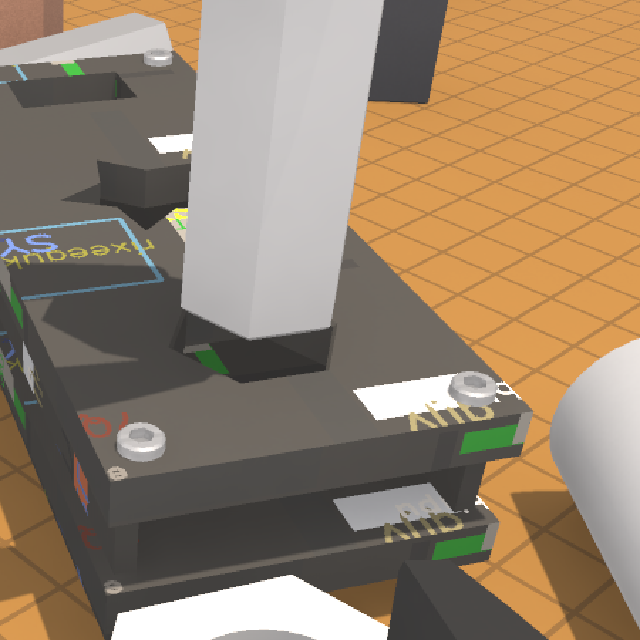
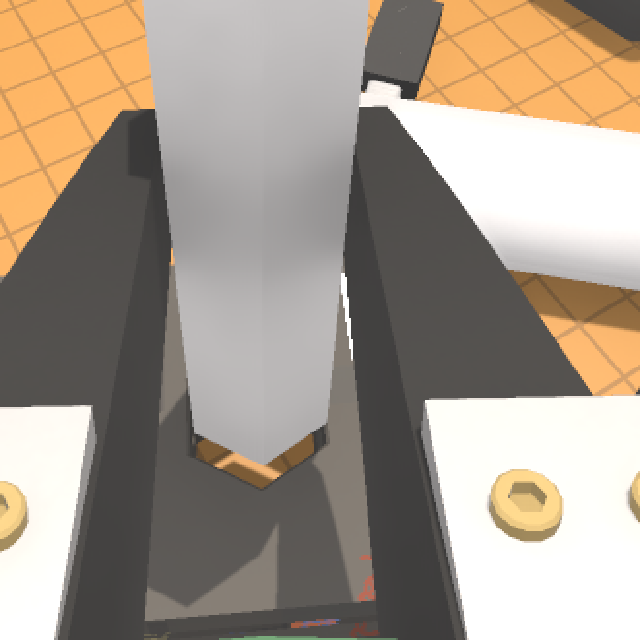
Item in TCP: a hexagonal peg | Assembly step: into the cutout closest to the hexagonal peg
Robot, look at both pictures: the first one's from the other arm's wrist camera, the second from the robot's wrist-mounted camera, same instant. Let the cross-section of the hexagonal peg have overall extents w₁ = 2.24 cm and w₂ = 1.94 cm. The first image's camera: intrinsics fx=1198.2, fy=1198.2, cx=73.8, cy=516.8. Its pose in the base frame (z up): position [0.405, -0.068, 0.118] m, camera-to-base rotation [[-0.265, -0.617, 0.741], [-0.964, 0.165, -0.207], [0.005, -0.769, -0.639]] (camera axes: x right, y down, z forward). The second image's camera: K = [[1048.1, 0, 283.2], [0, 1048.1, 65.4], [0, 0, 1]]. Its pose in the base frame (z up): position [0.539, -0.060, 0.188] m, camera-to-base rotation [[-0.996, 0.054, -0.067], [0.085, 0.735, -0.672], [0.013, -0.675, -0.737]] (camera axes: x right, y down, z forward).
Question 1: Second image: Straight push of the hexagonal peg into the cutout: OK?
Yes. It's lined up and straight, so guide it straight in.
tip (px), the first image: [259, 302]
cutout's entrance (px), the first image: [254, 335]
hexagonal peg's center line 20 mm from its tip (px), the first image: [276, 158]
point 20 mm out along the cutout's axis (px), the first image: [270, 197]
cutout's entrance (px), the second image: [256, 410]
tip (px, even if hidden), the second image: [258, 394]
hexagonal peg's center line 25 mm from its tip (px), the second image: [257, 310]
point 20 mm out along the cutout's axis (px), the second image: [255, 348]
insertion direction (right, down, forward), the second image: [-0.01, 0.68, 0.74]
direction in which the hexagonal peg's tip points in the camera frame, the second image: [-0.01, 0.68, 0.74]
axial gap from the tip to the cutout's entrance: 5.2 mm
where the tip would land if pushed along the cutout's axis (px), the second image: [258, 409]
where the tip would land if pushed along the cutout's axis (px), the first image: [255, 336]
